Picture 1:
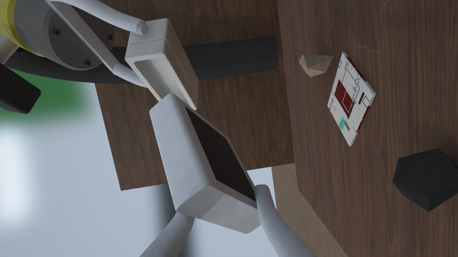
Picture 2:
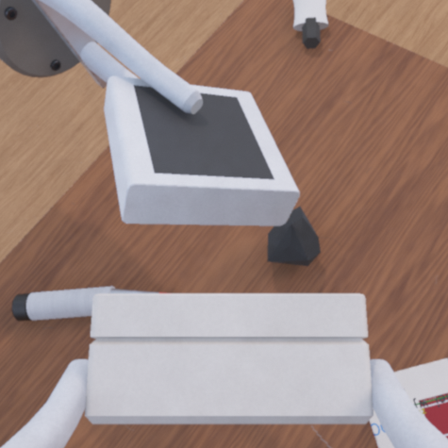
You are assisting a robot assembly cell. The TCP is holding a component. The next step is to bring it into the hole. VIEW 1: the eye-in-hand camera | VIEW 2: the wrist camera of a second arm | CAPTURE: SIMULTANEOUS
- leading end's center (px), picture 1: [193, 127]
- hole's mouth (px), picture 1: [166, 88]
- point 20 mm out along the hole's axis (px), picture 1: [163, 115]
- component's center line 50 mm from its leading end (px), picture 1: [225, 200]
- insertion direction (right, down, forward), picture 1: [-0.01, -0.90, 0.44]
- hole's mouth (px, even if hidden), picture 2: [229, 301]
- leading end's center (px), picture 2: [214, 207]
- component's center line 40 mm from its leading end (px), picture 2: [188, 129]
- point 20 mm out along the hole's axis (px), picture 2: [229, 225]
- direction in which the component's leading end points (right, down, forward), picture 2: [0.25, 0.74, -0.63]
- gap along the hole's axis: 33 mm
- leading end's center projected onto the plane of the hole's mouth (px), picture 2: [213, 312]
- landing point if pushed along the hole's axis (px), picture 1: [196, 80]
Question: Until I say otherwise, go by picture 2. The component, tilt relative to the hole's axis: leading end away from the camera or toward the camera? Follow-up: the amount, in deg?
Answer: toward, 25°
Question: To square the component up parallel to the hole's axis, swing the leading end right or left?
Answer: left
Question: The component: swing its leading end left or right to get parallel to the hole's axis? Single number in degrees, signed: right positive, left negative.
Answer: -14
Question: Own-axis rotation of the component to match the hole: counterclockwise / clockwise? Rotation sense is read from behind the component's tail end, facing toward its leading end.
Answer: clockwise
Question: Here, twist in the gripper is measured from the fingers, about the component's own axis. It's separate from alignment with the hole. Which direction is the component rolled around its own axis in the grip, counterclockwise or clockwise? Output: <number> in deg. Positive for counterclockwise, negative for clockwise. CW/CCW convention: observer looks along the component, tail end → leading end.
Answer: +34
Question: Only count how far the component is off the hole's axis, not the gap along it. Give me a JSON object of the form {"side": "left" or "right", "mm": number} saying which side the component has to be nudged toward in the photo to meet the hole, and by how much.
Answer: {"side": "right", "mm": 4}
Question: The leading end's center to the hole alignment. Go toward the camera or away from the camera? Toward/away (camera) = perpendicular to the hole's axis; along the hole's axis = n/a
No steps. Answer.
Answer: toward
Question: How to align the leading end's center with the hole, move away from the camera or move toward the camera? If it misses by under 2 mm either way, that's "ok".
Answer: toward
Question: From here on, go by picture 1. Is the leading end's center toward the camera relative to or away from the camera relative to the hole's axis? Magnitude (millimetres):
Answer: toward, 13 mm
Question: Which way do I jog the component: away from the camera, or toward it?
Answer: away
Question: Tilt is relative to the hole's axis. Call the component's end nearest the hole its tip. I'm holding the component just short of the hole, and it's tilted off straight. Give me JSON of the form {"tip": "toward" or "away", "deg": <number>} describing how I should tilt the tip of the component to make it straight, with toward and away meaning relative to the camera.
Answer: {"tip": "toward", "deg": 24}
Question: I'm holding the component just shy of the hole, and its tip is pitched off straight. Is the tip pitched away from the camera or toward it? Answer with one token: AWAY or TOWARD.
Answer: AWAY
